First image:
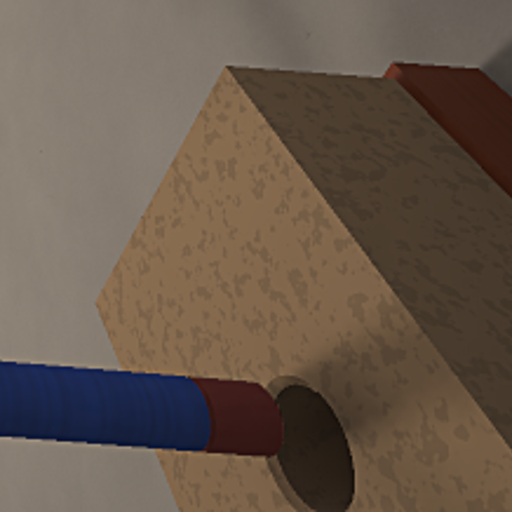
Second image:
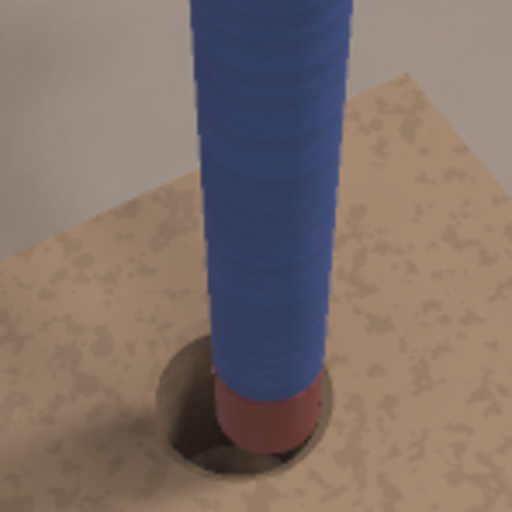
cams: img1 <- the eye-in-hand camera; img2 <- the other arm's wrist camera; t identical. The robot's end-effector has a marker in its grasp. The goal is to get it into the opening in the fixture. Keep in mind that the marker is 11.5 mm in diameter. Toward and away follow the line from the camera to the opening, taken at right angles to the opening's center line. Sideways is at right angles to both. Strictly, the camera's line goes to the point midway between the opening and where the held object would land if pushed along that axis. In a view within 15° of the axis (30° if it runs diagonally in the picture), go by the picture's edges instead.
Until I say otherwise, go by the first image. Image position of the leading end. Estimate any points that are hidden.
[264, 419]
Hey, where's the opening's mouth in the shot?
[303, 447]
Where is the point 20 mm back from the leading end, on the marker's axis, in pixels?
[151, 410]
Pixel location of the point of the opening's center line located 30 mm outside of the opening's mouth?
[126, 435]
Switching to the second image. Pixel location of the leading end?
[268, 410]
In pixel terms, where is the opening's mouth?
[238, 395]
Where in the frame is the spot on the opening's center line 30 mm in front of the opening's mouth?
[243, 249]
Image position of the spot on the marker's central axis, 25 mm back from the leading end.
[268, 293]
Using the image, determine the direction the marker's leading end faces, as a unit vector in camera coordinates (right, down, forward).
[0.00, 0.47, 0.88]
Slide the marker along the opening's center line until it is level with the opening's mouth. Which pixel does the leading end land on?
[266, 425]
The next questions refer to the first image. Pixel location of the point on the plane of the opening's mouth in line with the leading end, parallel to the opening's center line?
[284, 420]
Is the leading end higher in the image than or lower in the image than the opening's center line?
Higher
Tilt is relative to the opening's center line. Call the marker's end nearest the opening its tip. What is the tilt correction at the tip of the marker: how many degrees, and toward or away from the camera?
2° toward the camera
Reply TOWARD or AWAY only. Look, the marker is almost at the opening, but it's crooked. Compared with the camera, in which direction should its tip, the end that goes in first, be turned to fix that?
TOWARD
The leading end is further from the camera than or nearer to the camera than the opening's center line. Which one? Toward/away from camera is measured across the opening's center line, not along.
Further
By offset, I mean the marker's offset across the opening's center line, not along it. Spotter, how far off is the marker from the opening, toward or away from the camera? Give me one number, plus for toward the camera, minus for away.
-3.1 mm
